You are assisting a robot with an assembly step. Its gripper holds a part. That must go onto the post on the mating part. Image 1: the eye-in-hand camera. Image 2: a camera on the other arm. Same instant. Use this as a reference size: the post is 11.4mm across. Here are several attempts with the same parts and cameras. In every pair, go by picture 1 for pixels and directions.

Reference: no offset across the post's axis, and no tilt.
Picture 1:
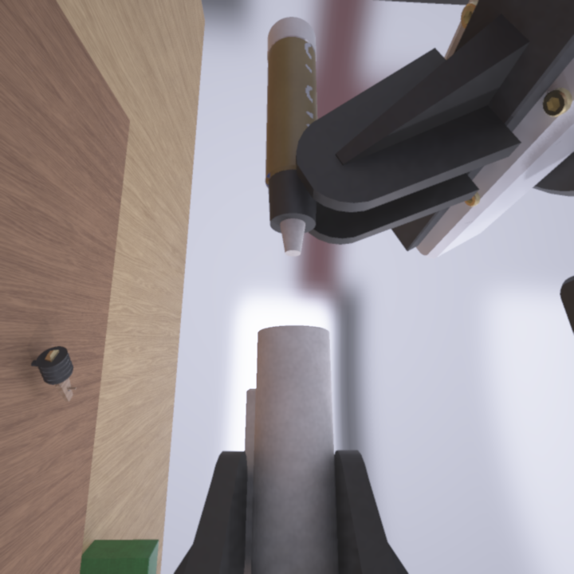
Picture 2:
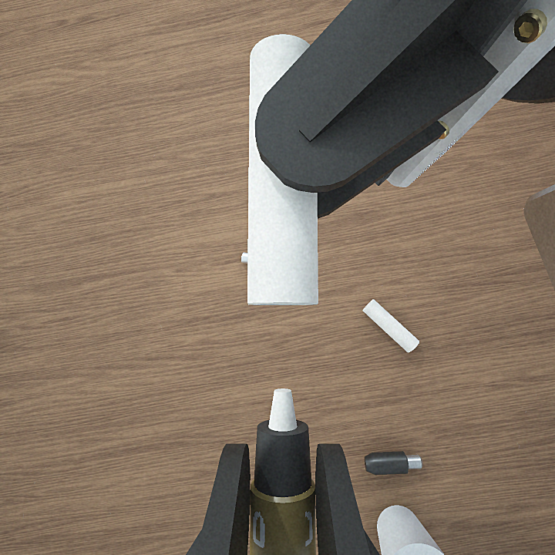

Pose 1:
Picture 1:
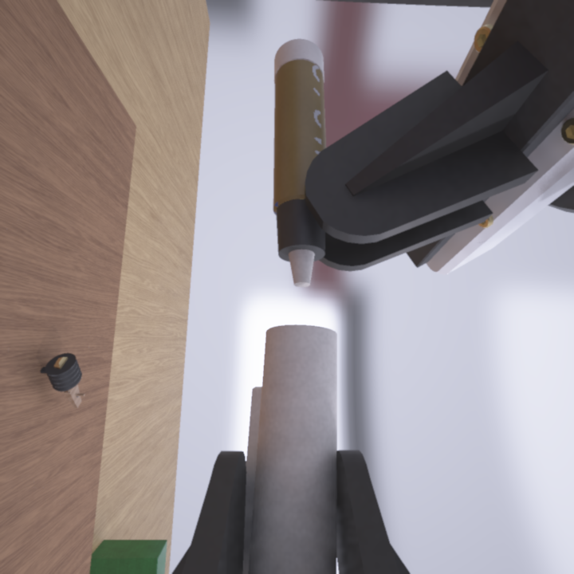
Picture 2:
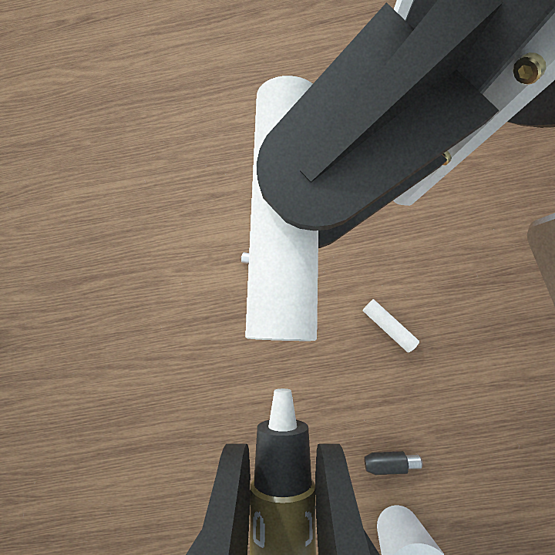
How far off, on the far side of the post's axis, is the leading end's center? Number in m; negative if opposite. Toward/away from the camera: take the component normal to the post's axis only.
+0.0003
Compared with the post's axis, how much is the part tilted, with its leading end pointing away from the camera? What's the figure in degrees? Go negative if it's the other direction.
+2
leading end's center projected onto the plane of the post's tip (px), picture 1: [300, 285]

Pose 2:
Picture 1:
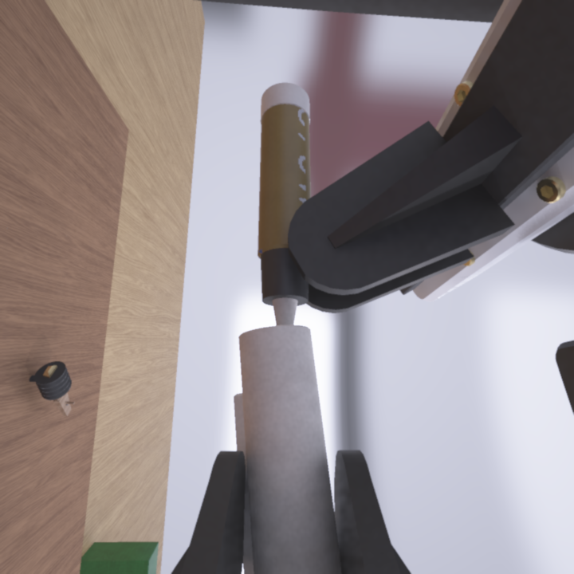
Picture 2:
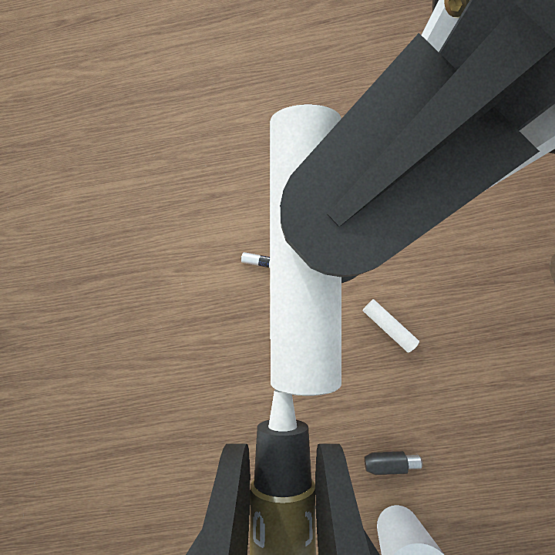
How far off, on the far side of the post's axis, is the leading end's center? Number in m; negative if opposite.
-0.0047
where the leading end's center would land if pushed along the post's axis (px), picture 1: [274, 328]

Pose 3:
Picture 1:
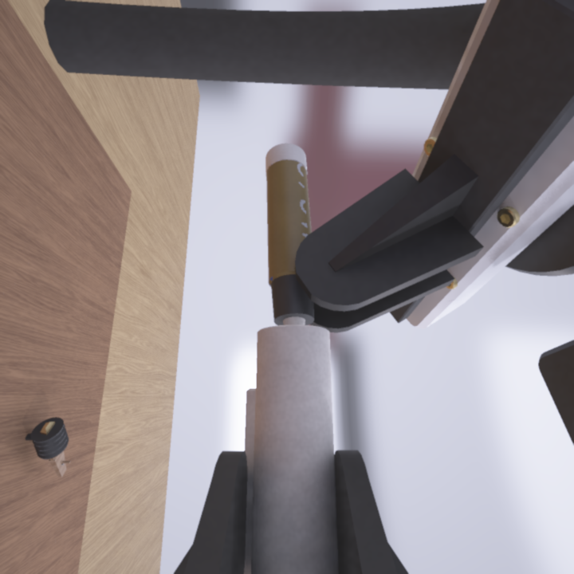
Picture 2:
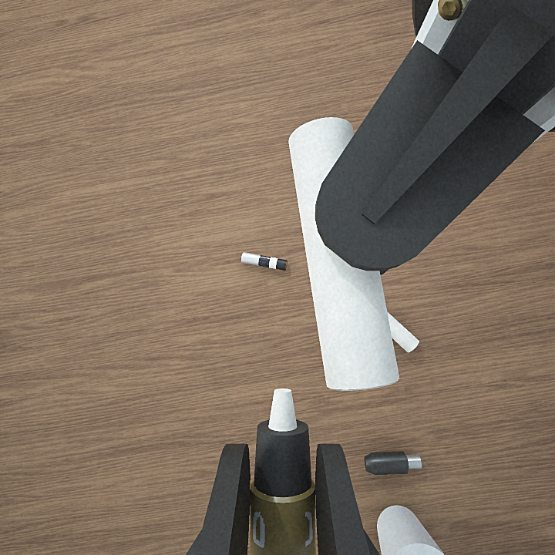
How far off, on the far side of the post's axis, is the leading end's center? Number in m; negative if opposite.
-0.0162
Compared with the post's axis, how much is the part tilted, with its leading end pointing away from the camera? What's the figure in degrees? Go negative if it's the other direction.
-8
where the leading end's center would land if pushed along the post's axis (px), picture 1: [293, 325]

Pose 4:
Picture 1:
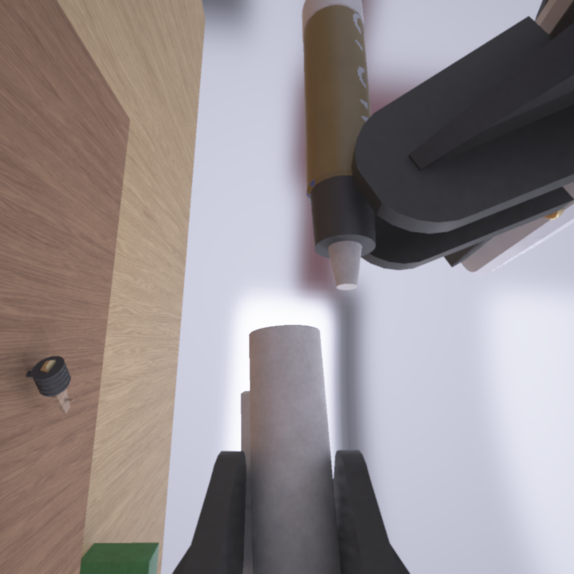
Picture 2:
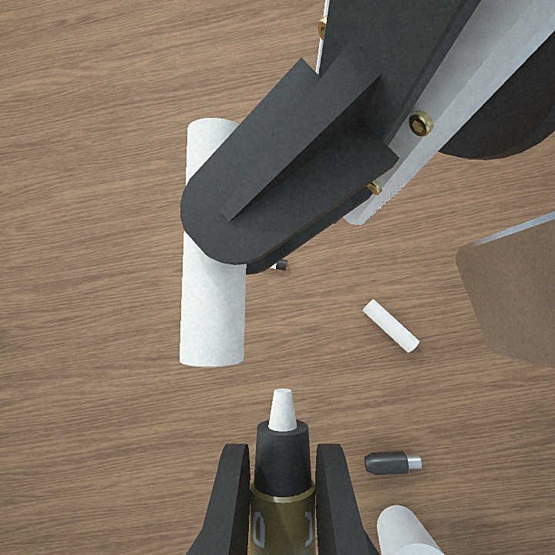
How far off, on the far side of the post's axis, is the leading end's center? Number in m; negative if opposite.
+0.0158
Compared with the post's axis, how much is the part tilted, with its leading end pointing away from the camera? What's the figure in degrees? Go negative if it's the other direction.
+1
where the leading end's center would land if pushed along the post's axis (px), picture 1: [284, 311]
